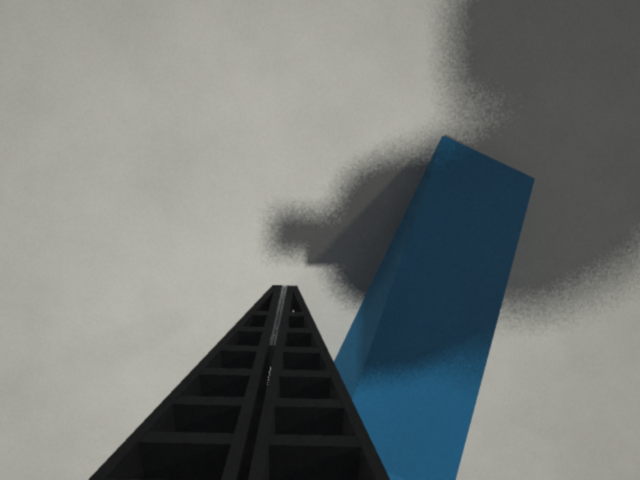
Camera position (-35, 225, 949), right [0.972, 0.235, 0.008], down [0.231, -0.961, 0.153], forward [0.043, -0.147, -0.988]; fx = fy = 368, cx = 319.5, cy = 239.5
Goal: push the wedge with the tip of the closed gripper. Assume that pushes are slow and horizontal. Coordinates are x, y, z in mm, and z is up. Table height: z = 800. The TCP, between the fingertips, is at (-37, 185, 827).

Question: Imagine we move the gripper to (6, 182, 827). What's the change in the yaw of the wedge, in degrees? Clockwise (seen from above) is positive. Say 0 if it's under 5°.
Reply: 0

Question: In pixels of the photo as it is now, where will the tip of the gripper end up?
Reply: (403, 330)

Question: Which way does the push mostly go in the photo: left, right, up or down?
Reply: right

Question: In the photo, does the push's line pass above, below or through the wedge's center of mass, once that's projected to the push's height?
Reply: Through it

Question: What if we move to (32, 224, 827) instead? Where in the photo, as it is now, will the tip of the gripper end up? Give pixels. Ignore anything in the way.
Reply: (509, 233)

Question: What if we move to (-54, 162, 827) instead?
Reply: (222, 345)

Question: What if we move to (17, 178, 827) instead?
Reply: (429, 347)

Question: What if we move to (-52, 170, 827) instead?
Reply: (233, 326)
